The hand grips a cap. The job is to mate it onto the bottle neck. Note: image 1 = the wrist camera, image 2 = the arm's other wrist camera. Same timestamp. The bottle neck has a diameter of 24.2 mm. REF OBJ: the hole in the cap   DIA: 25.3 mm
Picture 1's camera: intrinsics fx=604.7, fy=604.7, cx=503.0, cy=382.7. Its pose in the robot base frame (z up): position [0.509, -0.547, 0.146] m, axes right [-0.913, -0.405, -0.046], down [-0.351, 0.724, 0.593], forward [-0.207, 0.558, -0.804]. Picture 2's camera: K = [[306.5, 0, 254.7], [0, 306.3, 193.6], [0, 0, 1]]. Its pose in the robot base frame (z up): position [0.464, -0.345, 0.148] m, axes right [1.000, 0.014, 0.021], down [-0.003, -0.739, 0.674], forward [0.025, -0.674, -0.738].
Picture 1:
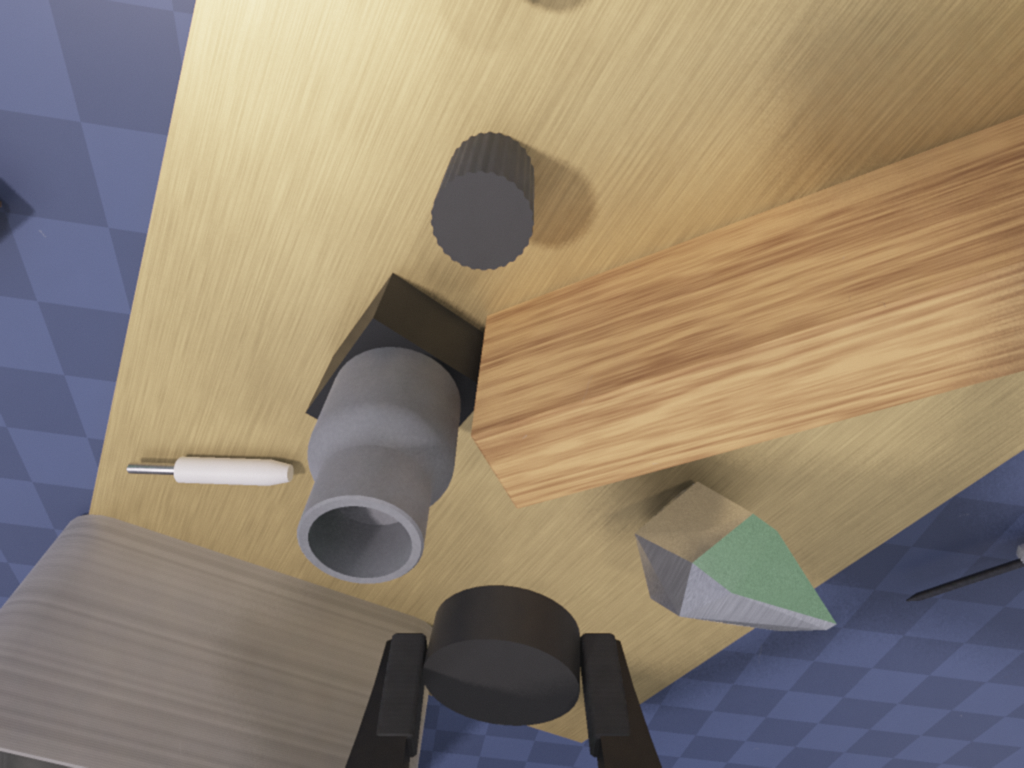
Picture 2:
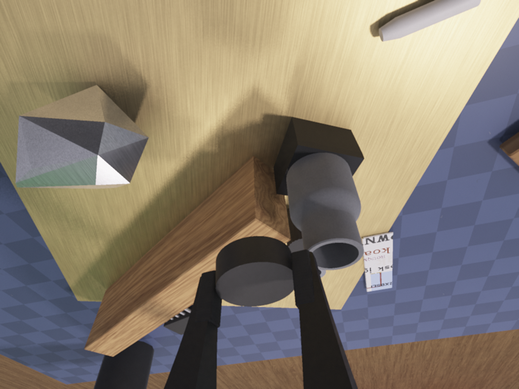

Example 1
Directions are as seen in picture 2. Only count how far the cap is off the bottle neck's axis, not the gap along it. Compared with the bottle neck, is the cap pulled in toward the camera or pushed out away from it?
Pulled in
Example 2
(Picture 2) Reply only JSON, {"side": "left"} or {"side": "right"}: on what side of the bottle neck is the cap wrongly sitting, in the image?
{"side": "left"}
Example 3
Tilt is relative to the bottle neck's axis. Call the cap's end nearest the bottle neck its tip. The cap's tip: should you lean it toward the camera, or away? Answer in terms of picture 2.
toward
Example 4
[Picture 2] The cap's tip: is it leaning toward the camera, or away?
away
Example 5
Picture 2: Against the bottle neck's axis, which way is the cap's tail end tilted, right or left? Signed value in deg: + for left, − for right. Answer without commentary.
-5.7
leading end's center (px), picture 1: (506, 630)
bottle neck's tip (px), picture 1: (360, 543)
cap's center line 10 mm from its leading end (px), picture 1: (500, 678)
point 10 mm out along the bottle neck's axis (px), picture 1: (349, 586)
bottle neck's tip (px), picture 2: (334, 256)
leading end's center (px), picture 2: (254, 260)
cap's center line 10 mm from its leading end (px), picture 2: (256, 282)
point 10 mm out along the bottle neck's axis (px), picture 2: (338, 278)
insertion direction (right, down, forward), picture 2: [0.00, -0.73, 0.69]
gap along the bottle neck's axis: 5.6 mm
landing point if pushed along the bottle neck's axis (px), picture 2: (254, 247)
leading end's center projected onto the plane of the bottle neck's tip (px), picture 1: (506, 606)
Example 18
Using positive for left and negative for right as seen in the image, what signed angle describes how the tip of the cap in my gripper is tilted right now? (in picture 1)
-6.1°
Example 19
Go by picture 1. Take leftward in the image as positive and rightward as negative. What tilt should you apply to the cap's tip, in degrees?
6.1°
